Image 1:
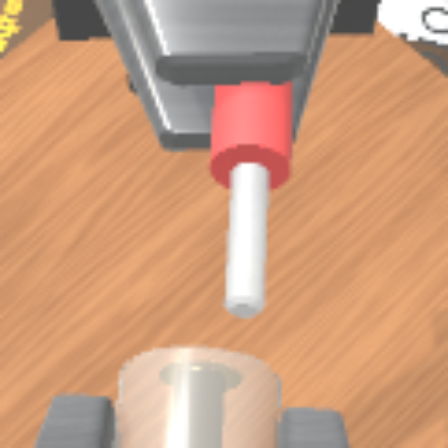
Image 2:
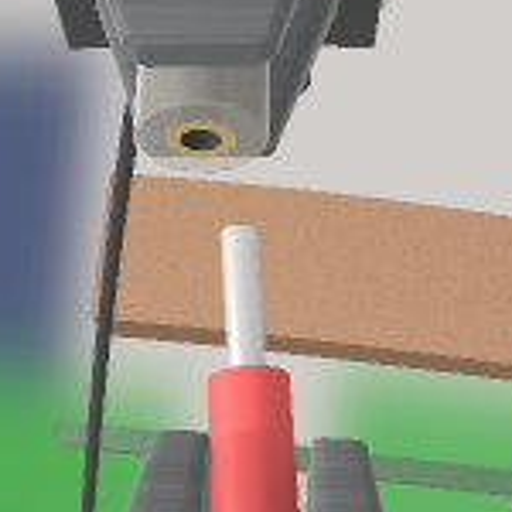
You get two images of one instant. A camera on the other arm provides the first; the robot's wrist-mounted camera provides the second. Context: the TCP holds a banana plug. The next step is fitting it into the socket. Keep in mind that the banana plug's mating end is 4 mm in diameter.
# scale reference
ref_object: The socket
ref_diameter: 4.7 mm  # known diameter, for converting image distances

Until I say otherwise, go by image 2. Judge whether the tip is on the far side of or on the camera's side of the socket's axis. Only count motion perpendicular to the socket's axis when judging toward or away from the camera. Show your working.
Image 2: tip at [238, 228], socket at [200, 140]
Image 1: tip at [243, 311], socket at [200, 377]
Let g be the gap along the axis, d the offset away from image 2's camera, and s the offset to the right in image 2
s ≈ 4.5 mm
In image 2 it looks 9.7 mm out along the axis: 0.85 g + 0.53 d - 0.01 s = 9.7
In image 1 it looks 3.9 mm across the axis (right is positive): 1.0 d + 0.08 s = 3.9
Solving: g = 9.3 mm, d = 3.5 mm
Answer: Far side
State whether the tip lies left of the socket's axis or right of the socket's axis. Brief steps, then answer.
Tip at [238, 228], socket at [200, 140]
Gap along the axis ≈ 9.3 mm
Pushed straight in, it lands at [240, 157]
Its miss has a component of 39.9 px right
Scale that way ≈ 8.82 px/mm
Offset = 39.9 / 8.82 = 4.5 mm
Answer: Right
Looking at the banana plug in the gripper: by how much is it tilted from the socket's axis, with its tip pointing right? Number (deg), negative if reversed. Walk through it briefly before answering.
Tip at [238, 228]
30 mm back along its center line: [254, 489]
If it were straight, that would be at [232, 489]
The difference has a component of 21.9 px right
At about 9.71 px/mm, that's 21.9 / 9.71 = 2.3 mm
Its tail end leans asin(2.3 / 30) = 4° that way, so its tip points left
Answer: -4
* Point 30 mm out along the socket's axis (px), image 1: [217, 117]
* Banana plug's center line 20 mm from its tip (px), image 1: [251, 155]
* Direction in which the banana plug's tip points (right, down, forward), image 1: [-0.06, 0.93, -0.36]
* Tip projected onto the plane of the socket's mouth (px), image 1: [239, 396]
